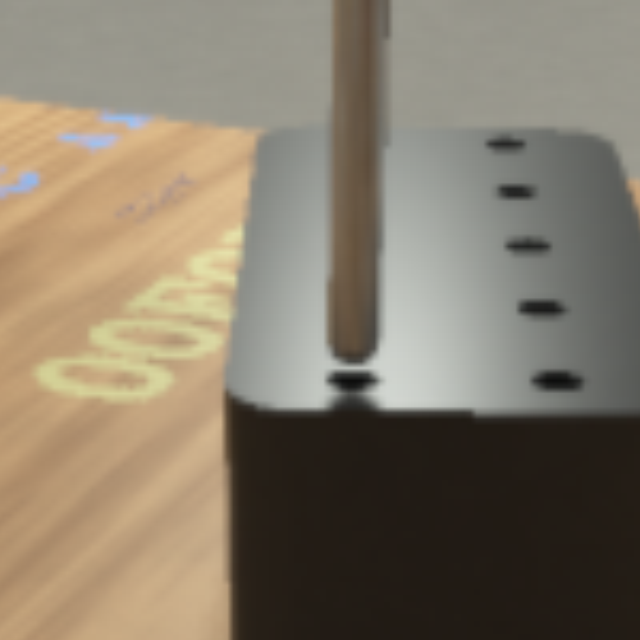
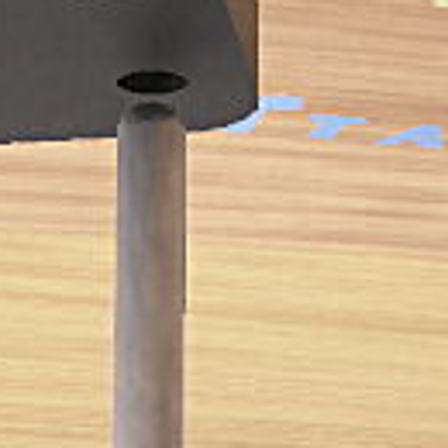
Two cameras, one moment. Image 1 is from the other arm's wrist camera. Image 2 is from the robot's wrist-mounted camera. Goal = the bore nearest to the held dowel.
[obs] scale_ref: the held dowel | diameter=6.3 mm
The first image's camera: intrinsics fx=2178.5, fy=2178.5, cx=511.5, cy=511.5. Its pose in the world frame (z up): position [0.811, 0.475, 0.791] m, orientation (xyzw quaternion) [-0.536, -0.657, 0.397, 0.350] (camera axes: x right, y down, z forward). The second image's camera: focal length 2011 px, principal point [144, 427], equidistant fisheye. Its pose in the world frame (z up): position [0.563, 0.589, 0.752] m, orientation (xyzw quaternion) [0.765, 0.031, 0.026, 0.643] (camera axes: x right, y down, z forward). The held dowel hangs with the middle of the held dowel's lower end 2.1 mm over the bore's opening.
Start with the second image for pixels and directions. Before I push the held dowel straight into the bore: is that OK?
Yes. It's lined up and straight, so push it straight in.

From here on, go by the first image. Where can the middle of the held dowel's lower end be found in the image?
[352, 363]

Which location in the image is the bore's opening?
[352, 380]

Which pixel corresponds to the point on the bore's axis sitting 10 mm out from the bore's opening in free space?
[352, 301]

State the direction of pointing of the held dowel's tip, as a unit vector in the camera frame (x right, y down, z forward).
[-0.05, 0.90, 0.43]

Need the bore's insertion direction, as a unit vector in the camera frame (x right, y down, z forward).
[-0.03, 0.90, 0.44]

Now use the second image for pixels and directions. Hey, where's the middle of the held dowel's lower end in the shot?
[152, 104]

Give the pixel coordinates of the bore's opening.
[152, 82]

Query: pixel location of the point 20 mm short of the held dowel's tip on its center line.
[149, 318]

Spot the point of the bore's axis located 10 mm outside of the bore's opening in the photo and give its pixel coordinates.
[152, 188]

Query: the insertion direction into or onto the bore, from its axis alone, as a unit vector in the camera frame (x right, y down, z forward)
[0.00, -0.99, 0.17]

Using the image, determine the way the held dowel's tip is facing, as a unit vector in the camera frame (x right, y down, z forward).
[0.01, -0.98, 0.19]

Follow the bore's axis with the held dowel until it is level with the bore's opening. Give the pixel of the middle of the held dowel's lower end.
[152, 82]

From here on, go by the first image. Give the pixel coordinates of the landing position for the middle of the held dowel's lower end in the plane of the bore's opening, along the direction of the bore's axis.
[352, 380]
